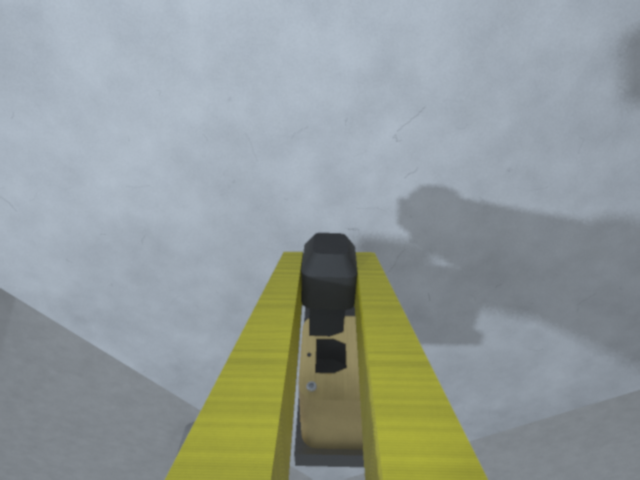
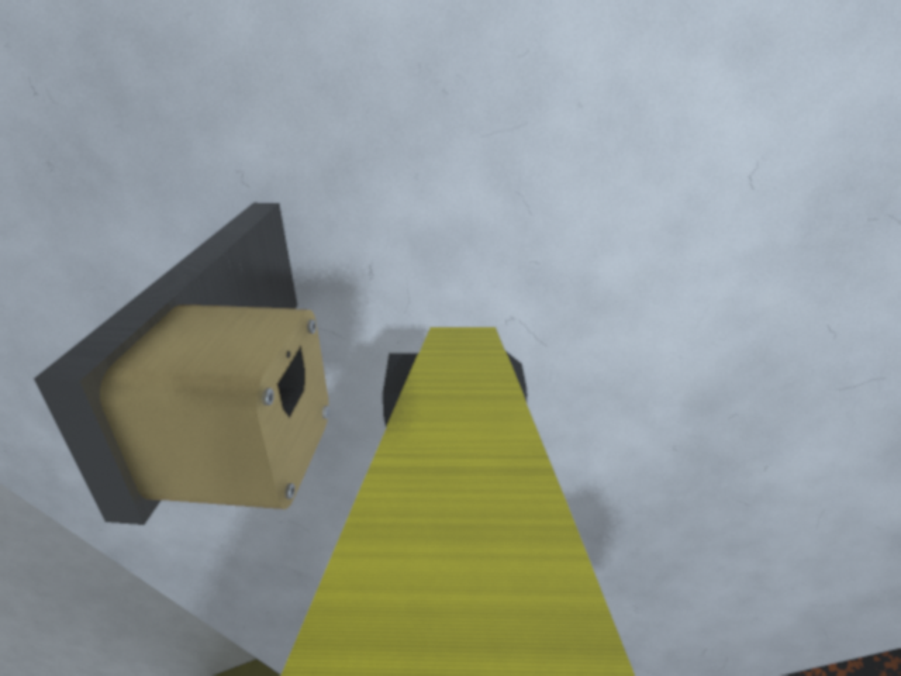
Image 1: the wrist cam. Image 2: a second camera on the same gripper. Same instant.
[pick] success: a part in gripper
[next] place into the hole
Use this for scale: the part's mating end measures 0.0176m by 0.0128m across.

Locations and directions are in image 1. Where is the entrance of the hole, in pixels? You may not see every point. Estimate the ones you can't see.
(330,355)
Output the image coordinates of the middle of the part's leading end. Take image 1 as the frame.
(326,320)
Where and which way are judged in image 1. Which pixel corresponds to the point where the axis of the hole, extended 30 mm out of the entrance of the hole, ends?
(331,306)
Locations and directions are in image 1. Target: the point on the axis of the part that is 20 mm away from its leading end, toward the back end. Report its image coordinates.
(328,278)
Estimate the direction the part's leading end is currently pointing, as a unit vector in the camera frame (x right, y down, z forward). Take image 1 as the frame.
[-0.03, 0.86, 0.50]
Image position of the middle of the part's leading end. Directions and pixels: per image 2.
(386,392)
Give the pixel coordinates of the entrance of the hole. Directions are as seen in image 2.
(293,383)
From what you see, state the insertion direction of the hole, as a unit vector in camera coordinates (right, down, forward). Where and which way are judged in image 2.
[-0.99, -0.04, 0.09]
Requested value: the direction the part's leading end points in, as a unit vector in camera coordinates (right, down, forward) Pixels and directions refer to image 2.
[-1.00, -0.02, -0.01]
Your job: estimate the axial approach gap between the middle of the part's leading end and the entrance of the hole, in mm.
26.2
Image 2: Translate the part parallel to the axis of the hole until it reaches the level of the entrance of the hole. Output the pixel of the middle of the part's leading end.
(286,387)
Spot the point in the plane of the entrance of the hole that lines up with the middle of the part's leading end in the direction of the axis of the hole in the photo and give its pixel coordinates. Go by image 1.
(326,363)
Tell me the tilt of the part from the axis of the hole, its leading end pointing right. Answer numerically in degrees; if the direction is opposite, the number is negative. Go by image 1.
-2
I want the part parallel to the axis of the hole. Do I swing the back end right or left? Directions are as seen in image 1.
left
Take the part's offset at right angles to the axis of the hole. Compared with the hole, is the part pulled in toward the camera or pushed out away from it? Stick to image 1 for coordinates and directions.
Pulled in
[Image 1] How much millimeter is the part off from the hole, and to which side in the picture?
2.0 mm to the left
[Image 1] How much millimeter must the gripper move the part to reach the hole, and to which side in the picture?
2.0 mm to the right
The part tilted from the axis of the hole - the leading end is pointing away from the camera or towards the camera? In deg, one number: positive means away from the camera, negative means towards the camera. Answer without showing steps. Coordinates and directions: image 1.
-6
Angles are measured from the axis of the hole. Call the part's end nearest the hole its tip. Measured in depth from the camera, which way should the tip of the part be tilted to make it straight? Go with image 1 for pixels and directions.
Away from the camera
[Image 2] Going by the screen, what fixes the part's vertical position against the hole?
Bring it higher
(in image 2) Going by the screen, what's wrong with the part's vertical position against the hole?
It's low
